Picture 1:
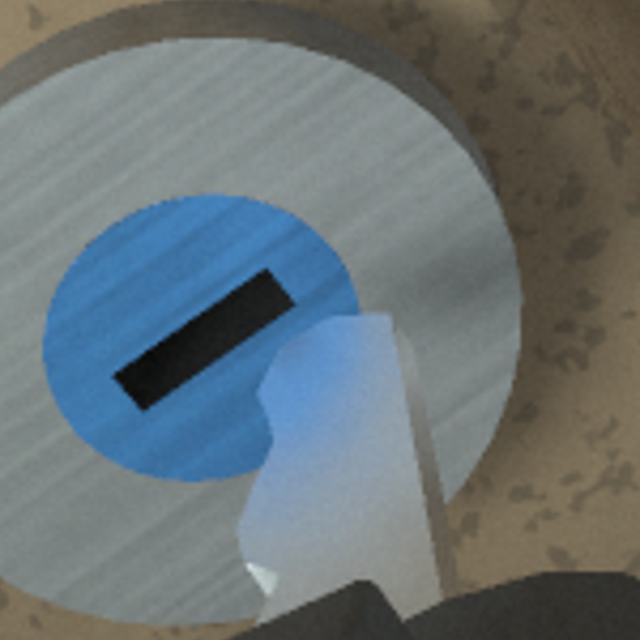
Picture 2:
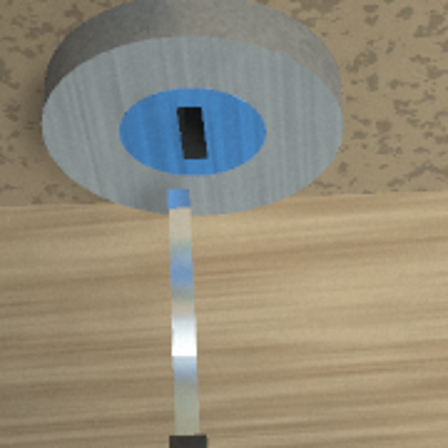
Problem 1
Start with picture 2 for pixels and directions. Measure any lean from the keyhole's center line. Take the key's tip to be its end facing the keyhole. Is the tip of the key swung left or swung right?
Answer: It's swung left.
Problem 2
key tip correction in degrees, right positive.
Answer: 3
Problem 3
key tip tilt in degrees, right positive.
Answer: -3
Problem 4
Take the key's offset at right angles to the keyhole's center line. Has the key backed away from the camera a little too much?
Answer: Yes
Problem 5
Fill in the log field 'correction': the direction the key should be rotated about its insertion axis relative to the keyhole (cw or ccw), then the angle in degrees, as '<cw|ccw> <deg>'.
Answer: ccw 4
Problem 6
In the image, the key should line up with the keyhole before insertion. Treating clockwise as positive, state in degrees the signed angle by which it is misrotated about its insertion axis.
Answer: +4°
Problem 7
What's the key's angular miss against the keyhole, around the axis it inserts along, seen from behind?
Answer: 4 degrees clockwise
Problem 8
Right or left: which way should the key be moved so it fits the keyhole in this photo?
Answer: right
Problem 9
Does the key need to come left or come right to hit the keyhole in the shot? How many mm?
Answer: Right, 1.2 mm
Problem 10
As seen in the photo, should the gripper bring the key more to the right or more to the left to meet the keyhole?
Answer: It should bring it more to the right.
